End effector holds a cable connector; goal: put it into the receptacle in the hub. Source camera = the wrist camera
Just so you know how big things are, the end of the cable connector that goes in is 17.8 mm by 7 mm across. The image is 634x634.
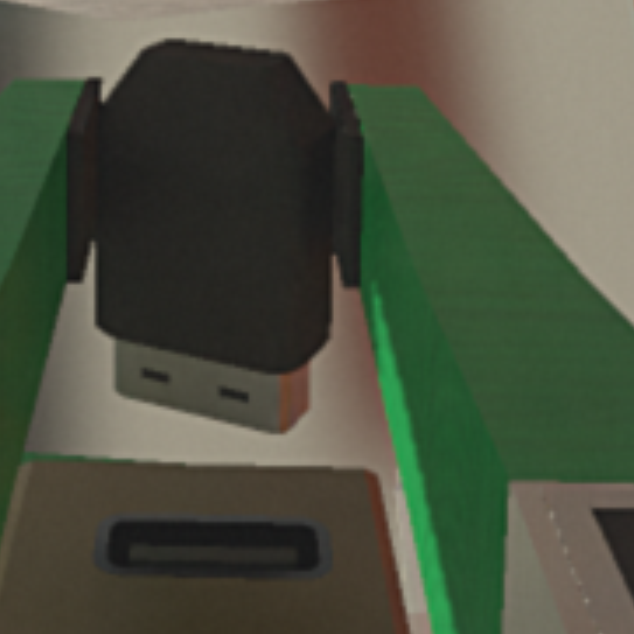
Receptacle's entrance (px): [213, 545]
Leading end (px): [210, 400]
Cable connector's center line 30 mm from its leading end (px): [215, 83]
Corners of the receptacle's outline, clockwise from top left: [111, 519], [316, 524], [321, 572], [104, 567]
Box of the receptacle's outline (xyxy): [104, 519, 321, 572]
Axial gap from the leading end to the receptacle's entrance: 7.8 mm
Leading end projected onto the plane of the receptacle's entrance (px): [209, 479]
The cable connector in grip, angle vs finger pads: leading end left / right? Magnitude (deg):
0°
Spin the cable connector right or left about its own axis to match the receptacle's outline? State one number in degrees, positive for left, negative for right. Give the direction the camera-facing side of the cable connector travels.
-25
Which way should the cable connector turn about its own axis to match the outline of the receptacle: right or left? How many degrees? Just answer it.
Right, 25°
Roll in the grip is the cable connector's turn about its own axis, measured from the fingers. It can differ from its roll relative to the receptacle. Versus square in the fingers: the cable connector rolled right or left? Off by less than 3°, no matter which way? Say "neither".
Left
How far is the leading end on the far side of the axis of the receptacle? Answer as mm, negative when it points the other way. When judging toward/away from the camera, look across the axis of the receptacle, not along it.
10.9
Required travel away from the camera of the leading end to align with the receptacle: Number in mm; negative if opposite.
-10.9
